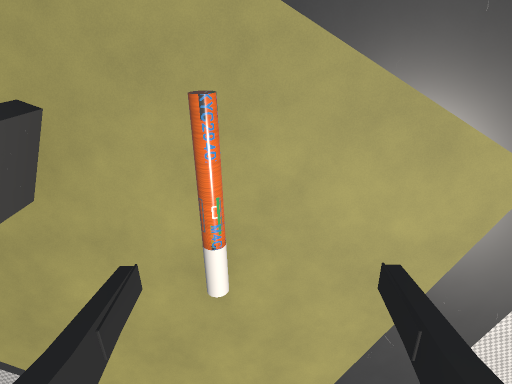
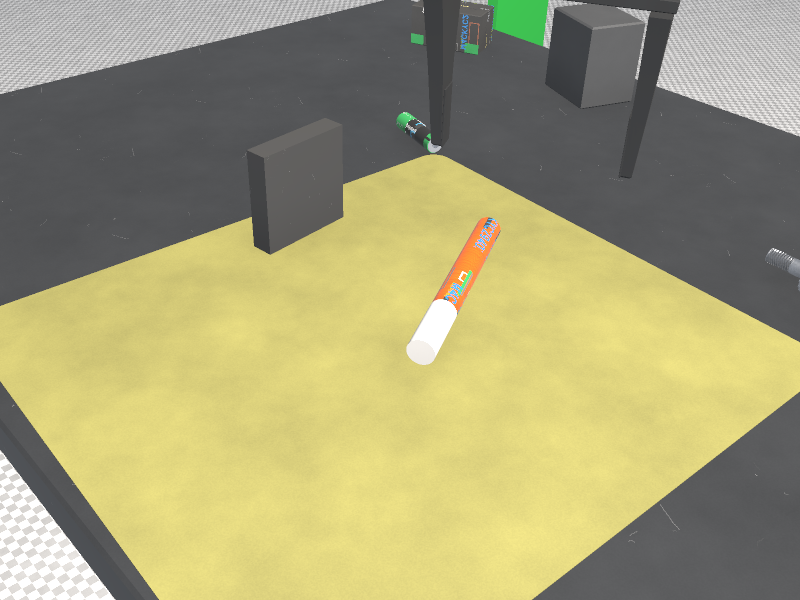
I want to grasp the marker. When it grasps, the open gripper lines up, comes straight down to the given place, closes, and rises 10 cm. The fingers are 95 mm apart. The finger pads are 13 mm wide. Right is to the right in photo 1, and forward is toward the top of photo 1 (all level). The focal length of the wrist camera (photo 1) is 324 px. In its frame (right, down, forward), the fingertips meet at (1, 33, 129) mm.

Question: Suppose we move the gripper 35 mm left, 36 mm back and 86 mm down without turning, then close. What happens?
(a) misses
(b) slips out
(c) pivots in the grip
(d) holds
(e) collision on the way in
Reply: d

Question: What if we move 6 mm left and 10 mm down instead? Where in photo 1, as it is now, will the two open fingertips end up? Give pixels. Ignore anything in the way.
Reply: (133, 262) and (356, 260)

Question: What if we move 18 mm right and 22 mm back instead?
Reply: (188, 319) and (413, 319)

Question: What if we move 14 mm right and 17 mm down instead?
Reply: (184, 252) and (398, 250)

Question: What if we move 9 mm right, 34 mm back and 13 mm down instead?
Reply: (178, 315) and (378, 315)
